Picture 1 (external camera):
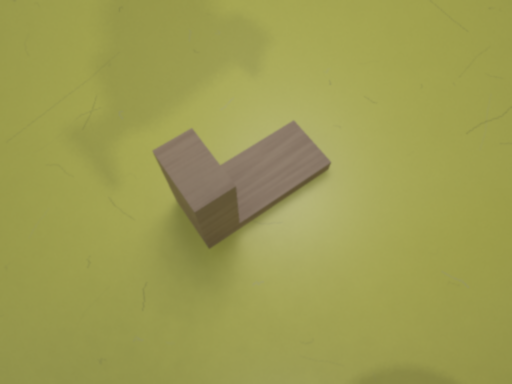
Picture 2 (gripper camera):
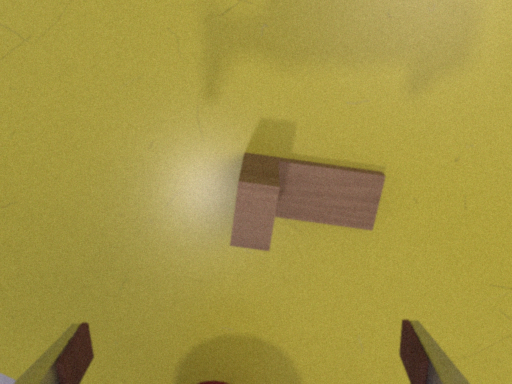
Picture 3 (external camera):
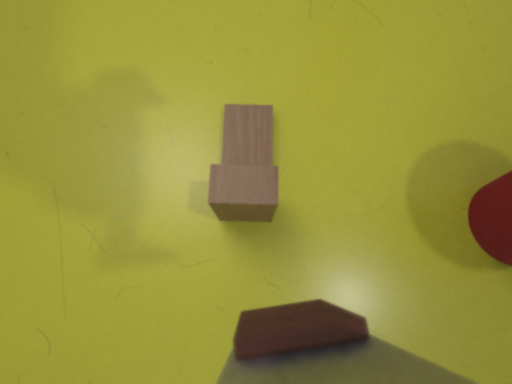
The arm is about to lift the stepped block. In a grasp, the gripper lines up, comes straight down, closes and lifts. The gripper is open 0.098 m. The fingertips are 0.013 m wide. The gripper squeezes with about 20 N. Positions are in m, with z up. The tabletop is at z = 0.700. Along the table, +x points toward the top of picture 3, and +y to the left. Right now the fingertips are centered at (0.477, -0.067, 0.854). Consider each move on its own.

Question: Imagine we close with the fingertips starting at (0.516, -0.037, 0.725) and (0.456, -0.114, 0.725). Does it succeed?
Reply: No.

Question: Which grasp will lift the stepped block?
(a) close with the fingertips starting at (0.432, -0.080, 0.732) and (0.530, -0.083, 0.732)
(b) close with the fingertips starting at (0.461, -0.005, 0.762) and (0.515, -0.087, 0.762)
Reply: (a)

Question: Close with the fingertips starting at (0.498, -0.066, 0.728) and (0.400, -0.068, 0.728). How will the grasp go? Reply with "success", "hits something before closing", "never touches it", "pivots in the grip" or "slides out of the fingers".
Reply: success

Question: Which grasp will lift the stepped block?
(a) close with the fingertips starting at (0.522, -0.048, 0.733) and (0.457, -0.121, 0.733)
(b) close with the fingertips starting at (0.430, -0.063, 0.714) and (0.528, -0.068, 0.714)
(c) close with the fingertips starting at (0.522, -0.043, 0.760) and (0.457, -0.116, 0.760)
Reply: (b)

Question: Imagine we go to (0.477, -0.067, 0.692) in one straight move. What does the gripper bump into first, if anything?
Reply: The stepped block

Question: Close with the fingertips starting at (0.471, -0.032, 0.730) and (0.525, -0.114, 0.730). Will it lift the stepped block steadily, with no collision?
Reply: No.

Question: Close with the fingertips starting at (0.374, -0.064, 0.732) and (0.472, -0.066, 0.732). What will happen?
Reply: A finger hits the stepped block on the way in.

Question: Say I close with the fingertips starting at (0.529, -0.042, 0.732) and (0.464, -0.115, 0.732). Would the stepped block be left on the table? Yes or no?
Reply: Yes
